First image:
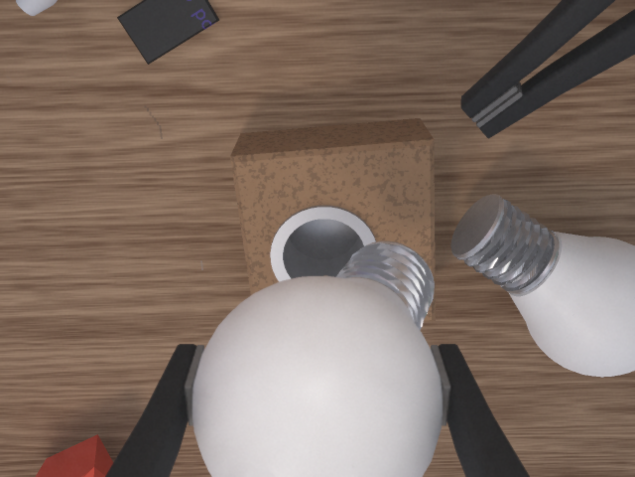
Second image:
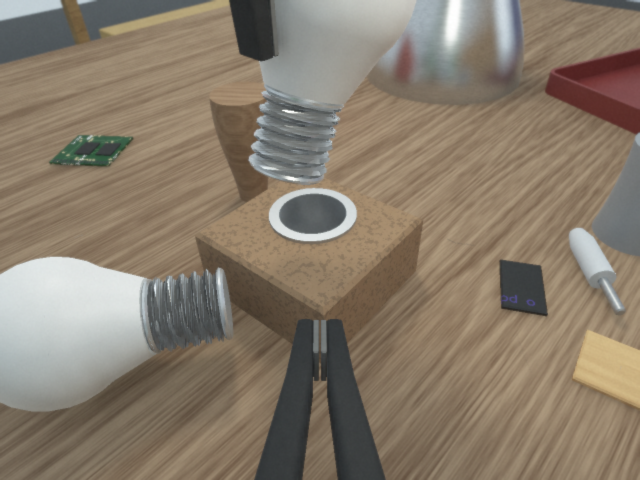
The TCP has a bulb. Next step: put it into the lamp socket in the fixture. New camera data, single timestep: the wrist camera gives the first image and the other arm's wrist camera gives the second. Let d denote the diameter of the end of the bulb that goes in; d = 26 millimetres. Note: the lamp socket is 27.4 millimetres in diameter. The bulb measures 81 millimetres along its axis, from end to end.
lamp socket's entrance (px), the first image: (324, 257)
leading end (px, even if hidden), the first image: (390, 281)
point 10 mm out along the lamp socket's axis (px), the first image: (324, 271)
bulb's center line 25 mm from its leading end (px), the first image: (363, 324)
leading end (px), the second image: (286, 170)
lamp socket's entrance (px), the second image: (312, 212)
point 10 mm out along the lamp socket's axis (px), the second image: (311, 192)
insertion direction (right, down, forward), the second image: [0.03, 0.77, 0.64]
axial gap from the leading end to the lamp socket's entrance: 31 mm
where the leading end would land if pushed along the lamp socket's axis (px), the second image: (292, 242)
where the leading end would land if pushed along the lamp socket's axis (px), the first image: (379, 236)

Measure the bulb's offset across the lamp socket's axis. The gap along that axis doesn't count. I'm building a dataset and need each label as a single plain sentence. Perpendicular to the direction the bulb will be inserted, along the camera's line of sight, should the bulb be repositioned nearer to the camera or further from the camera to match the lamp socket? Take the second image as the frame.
It should be repositioned further from the camera.

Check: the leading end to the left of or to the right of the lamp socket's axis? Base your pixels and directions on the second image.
left

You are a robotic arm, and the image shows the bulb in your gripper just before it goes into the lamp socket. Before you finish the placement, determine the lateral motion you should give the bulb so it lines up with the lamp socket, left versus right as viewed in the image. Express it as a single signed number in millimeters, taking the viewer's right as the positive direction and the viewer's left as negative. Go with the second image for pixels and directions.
+9 mm

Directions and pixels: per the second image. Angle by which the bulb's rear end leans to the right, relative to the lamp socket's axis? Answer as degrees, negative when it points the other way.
17

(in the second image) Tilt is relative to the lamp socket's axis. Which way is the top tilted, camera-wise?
Away from the camera.
